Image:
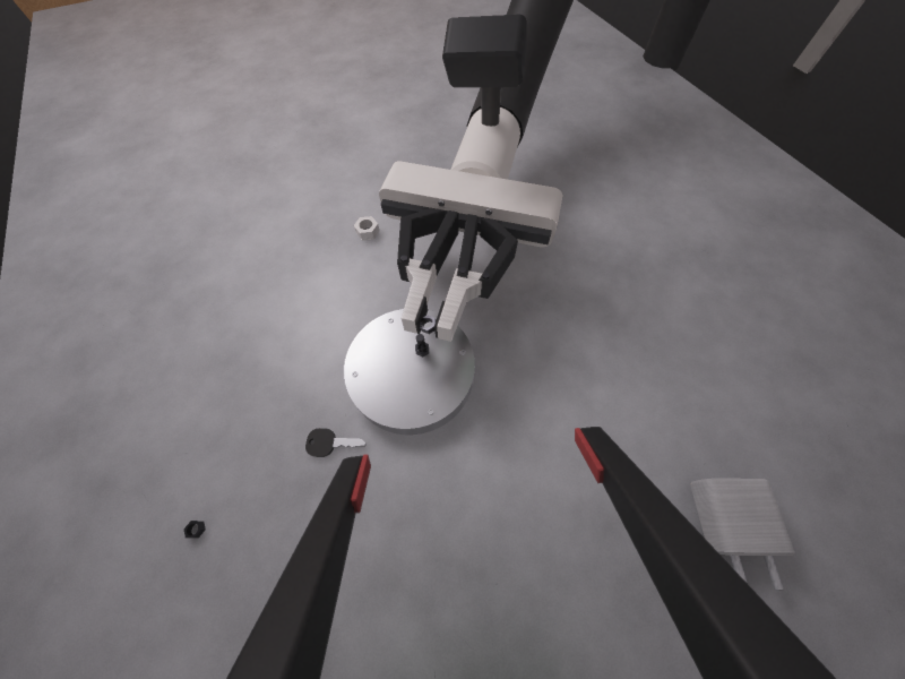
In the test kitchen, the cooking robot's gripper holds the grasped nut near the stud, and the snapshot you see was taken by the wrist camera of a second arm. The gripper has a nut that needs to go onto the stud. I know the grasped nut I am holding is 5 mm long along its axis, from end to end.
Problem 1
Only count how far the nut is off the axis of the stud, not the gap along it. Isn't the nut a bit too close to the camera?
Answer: Yes

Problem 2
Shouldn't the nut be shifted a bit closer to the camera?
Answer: No

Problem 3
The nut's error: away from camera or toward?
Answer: Toward the camera.

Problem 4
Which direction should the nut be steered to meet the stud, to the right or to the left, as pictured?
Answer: It should be steered to the left.
